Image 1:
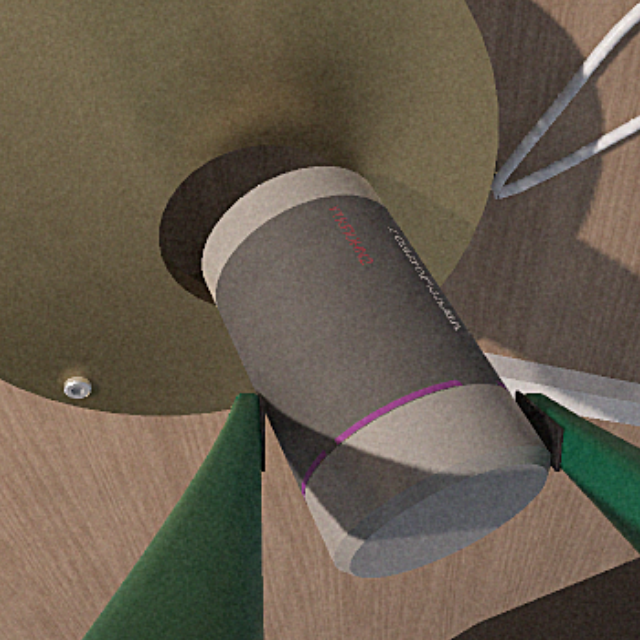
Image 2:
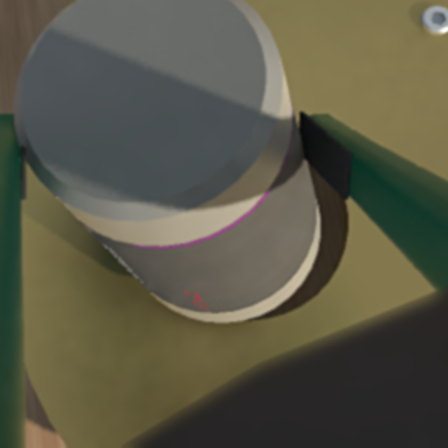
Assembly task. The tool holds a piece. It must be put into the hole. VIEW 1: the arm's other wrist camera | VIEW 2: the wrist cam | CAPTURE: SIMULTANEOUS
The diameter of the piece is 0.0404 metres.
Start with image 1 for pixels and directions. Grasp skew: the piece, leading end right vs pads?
no
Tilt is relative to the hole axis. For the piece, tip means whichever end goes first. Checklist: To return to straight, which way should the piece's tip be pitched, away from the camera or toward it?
The tip should be pitched 11.5° away from the camera.
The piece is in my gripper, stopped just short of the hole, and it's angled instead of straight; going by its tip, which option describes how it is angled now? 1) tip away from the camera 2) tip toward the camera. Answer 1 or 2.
2
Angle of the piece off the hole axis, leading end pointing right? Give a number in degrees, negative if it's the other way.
-10.1
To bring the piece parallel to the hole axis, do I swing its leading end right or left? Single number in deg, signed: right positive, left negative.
10.1
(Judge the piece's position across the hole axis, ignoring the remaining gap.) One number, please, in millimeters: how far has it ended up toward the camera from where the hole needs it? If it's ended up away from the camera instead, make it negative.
+2.5 mm
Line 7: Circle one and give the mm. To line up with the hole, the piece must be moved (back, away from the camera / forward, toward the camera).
Back, away from the camera, 2.5 mm
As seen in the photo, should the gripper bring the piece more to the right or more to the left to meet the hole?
It should bring it more to the left.
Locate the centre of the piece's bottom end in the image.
(288, 235)
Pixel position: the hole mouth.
(260, 234)
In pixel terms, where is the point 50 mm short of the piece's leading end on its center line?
(394, 426)
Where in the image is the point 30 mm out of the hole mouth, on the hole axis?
(284, 327)
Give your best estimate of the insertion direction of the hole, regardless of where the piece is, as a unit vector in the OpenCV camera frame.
[-0.15, -0.71, 0.69]
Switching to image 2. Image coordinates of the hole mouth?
(240, 213)
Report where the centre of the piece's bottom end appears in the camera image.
(220, 226)
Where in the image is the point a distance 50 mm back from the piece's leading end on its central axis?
(168, 136)
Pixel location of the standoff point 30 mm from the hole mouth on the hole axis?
(254, 185)
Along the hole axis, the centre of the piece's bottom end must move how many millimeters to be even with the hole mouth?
6.2 mm
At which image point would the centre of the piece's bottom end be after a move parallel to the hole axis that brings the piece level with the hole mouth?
(218, 231)
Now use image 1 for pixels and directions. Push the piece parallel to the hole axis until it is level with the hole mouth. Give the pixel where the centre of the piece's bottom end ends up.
(283, 218)
